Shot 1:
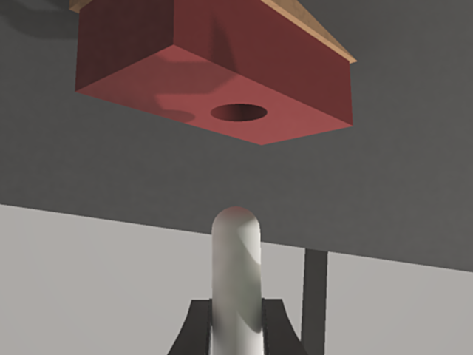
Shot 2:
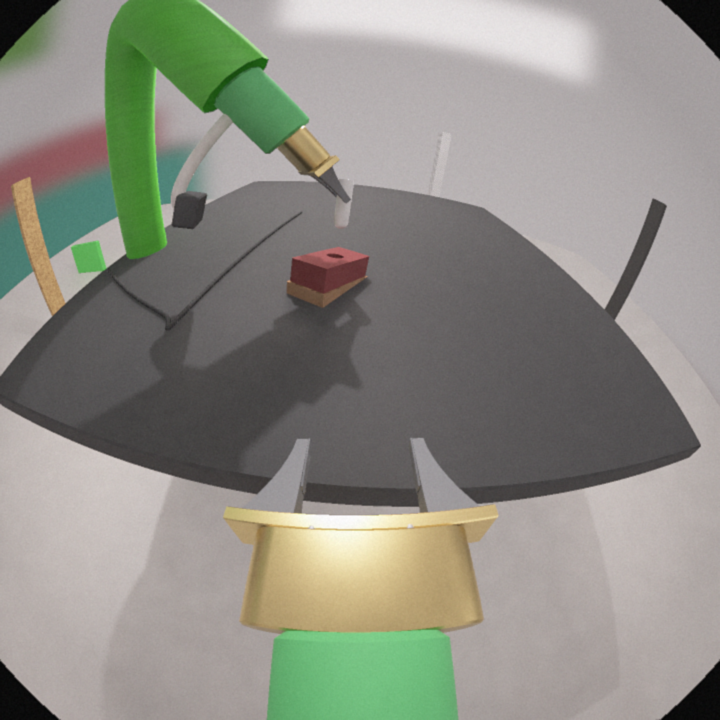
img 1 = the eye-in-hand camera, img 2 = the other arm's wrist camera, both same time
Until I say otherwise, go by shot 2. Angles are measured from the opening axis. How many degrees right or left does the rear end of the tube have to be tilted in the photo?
2° right.
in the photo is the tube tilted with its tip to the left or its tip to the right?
right
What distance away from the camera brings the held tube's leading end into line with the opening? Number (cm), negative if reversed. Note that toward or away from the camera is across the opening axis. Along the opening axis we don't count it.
0.13
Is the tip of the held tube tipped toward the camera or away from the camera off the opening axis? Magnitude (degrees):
0°
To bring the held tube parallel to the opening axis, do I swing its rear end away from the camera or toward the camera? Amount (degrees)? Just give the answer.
0°
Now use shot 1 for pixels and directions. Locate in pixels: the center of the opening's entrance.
[238, 113]
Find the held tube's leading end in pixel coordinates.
[235, 207]
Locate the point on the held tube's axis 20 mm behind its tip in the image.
[236, 269]
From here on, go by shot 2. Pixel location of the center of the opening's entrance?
[335, 255]
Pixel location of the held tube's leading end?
[340, 228]
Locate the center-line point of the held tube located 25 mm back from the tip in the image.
[343, 205]
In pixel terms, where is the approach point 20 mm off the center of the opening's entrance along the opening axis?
[337, 238]
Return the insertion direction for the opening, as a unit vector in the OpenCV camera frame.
[-0.18, 0.81, 0.56]
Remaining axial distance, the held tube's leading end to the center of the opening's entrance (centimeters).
3.21 cm
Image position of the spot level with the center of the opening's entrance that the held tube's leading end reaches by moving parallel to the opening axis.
[335, 256]
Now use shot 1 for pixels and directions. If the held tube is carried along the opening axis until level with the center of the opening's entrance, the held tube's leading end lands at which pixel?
[234, 113]
